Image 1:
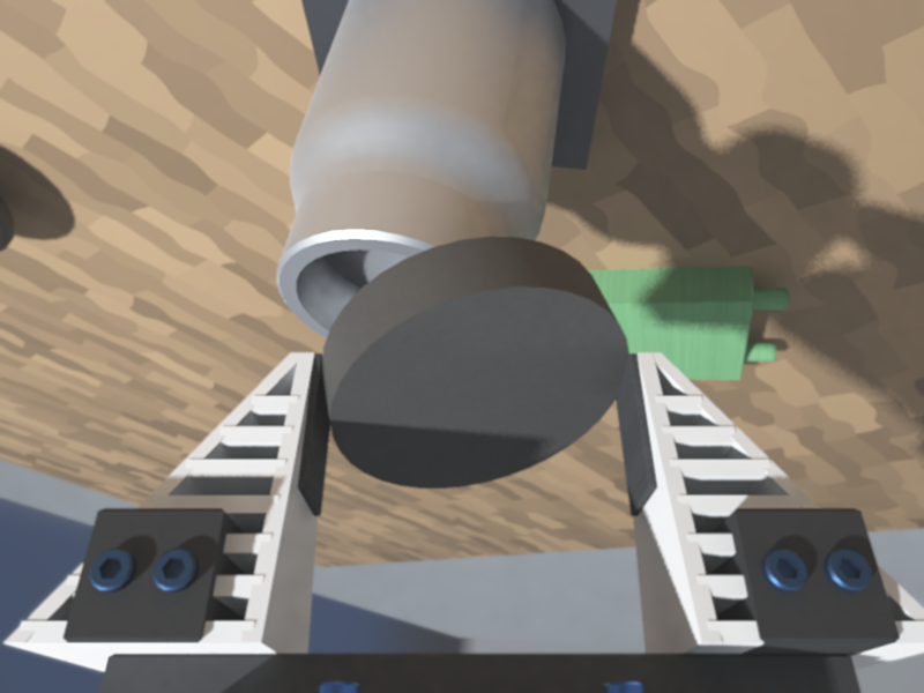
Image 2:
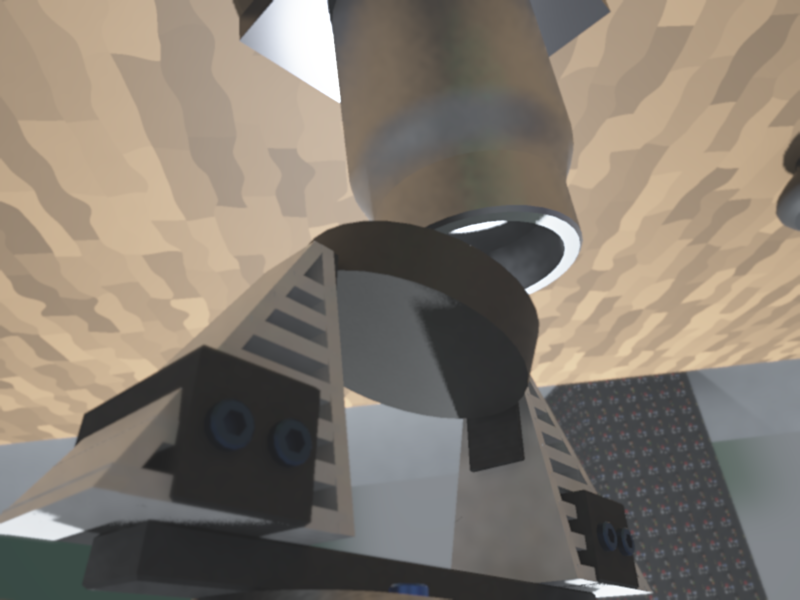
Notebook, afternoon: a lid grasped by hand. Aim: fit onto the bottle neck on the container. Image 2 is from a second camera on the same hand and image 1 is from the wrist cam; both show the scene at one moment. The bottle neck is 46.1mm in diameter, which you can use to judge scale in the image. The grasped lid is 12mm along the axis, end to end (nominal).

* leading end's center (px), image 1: (466,350)
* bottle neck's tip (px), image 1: (390,309)
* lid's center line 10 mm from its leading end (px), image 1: (481,393)
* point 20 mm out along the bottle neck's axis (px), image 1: (367,399)
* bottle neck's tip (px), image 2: (482,268)
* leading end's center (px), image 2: (415,306)
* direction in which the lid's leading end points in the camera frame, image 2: [0.30, -0.79, 0.54]
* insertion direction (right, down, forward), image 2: [-0.13, -0.89, 0.44]
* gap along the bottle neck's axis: 11 mm
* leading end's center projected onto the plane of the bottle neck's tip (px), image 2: (407,260)
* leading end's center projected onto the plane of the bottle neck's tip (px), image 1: (475,299)
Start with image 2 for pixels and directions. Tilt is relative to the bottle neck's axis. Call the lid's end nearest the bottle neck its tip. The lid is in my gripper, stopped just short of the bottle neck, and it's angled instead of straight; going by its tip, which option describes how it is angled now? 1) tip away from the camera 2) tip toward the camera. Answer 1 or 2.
1
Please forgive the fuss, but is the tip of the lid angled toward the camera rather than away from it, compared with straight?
No
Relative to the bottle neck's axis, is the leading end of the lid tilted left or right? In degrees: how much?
23° right
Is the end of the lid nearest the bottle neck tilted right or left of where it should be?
right
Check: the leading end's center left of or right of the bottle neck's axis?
left
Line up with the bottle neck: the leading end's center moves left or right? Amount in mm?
16 mm right
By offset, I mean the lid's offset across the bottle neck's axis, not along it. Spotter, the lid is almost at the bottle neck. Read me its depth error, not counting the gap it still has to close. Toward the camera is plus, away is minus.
+10 mm
